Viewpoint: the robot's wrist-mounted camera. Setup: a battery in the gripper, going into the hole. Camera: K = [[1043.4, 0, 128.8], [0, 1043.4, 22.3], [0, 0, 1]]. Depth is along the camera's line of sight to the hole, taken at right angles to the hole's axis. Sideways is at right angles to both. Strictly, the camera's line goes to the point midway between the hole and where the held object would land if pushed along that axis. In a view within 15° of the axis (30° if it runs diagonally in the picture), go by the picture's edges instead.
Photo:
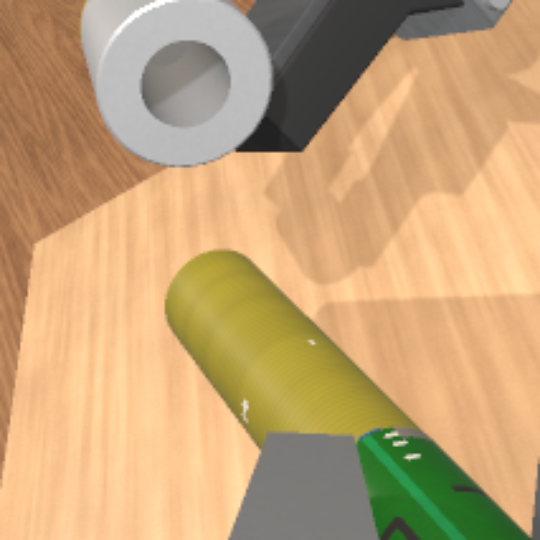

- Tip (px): (212, 296)
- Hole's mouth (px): (185, 84)
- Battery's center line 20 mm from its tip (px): (309, 408)

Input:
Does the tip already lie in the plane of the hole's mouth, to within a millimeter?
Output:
No
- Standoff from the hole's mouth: 25.8 mm
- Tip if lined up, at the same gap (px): (230, 164)
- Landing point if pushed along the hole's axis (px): (172, 192)

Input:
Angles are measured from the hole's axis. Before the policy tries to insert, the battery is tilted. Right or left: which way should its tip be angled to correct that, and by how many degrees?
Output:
Right, 11.7 degrees

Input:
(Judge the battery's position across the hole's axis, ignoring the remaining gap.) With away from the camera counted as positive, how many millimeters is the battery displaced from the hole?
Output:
12.2 mm
